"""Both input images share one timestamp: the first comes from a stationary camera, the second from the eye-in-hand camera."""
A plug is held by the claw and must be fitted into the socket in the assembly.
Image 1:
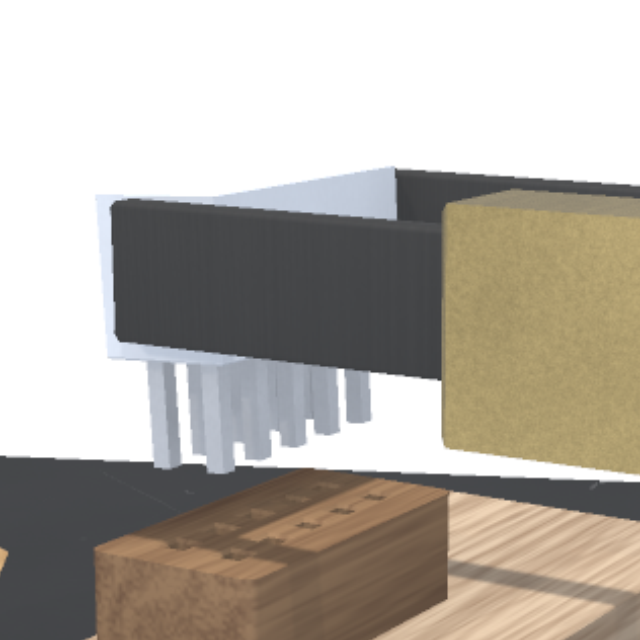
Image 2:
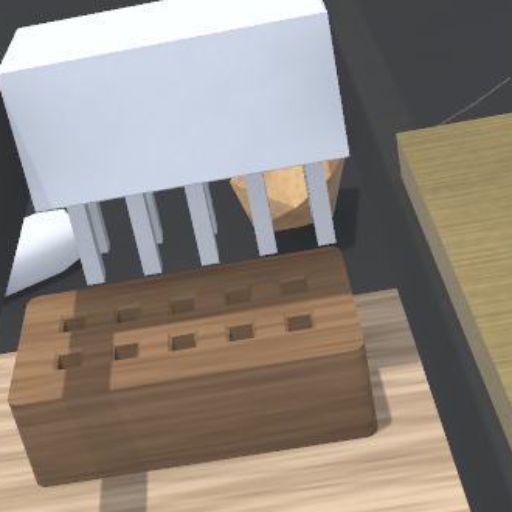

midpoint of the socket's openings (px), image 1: (281, 518)
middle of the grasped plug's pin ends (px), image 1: (267, 442)
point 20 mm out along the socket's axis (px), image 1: (280, 362)
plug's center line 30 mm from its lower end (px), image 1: (254, 208)
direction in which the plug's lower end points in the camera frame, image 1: [0.03, 0.97, 0.24]
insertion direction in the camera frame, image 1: [-0.02, 0.96, 0.27]
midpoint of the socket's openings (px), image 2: (182, 321)
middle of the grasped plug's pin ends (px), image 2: (209, 244)
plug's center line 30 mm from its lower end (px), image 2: (166, 47)
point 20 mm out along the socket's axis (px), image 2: (152, 200)
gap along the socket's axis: 8 mm
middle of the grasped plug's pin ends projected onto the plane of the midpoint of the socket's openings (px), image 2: (220, 289)
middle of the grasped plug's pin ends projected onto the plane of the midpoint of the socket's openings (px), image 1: (268, 502)

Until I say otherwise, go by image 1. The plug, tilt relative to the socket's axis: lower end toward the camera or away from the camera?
toward

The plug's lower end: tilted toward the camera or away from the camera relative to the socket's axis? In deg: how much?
toward, 2 degrees

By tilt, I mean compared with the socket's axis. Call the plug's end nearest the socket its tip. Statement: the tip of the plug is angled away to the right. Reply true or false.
true

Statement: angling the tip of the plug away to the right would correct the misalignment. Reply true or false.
false

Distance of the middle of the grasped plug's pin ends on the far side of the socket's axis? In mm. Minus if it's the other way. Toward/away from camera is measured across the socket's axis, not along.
8
